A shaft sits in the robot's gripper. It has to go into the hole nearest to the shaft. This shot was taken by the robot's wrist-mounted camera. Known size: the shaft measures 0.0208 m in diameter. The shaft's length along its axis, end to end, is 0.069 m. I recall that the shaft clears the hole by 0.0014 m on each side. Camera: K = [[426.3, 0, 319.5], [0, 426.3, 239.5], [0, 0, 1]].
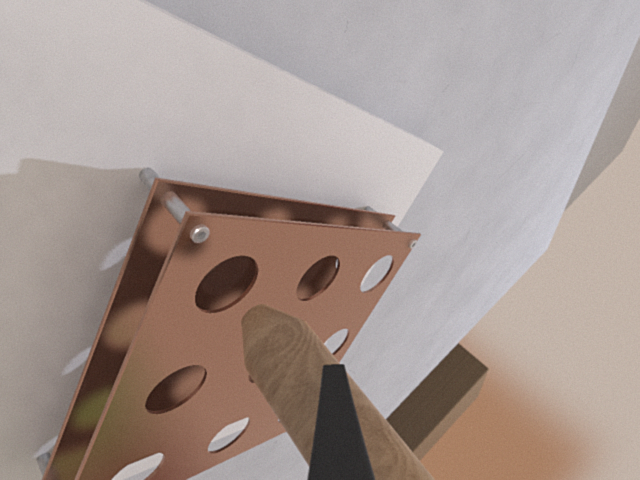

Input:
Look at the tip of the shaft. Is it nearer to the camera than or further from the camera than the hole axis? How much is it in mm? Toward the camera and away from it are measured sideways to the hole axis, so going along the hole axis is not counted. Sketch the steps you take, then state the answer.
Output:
Tip at [255, 315], hole at [228, 285]
Gap along the axis ≈ 18.2 mm
Pushed straight in, it lands at [222, 278]
Its miss has a component of 8.5 px nearer to the camera
Scale that way ≈ 1.85 px/mm
Offset = 8.5 / 1.85 = 4.6 mm
Answer: 4.6 mm nearer

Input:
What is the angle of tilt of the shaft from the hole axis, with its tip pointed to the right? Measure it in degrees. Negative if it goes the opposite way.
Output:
4

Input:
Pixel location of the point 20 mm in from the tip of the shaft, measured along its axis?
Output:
[292, 367]

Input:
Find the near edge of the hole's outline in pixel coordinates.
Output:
[213, 267]

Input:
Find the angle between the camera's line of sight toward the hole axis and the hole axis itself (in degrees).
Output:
54

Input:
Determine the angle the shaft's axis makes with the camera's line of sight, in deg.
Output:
59

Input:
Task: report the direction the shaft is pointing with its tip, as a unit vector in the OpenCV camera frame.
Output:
[-0.59, -0.59, 0.55]

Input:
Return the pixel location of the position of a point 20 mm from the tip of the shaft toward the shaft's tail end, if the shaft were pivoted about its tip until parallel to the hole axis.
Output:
[297, 364]

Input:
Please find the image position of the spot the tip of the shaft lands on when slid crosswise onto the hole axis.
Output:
[259, 322]
